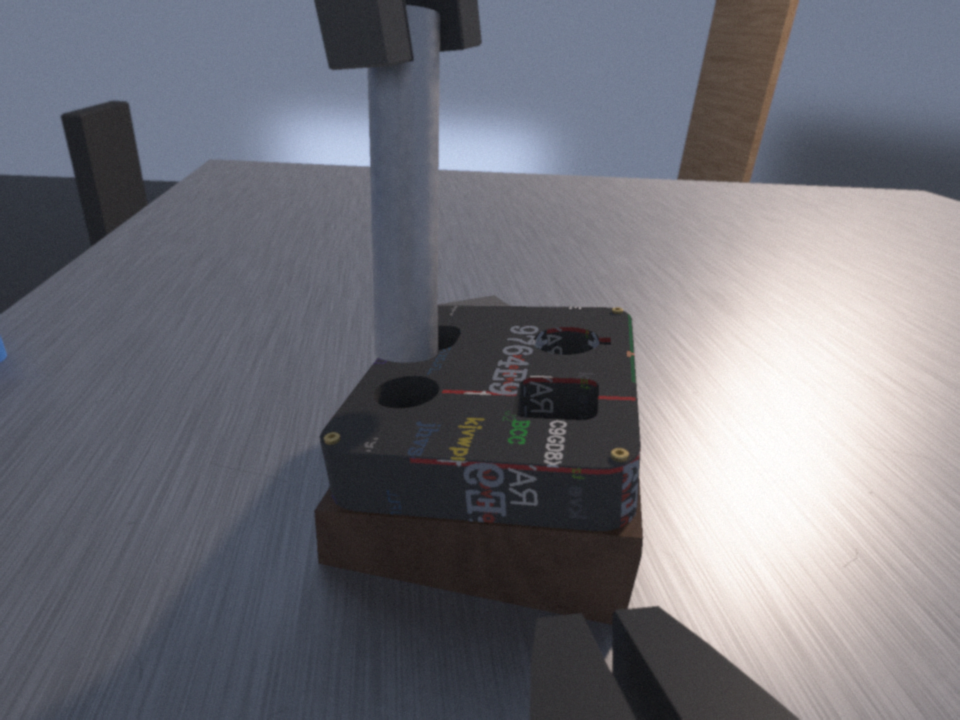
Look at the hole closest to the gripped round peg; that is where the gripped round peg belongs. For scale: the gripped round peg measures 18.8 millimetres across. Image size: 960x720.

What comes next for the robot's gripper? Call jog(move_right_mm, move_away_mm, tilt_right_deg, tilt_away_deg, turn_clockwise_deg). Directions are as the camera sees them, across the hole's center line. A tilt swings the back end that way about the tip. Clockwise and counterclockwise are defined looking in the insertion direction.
jog(-1.5, 1.6, -7, -7, 0)
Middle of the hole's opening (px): [406, 391]
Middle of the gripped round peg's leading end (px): [406, 352]
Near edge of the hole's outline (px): [408, 407]
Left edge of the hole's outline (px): [373, 395]
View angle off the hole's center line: 61°
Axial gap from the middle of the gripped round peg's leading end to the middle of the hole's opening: 14.2 mm
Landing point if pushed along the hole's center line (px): [411, 393]
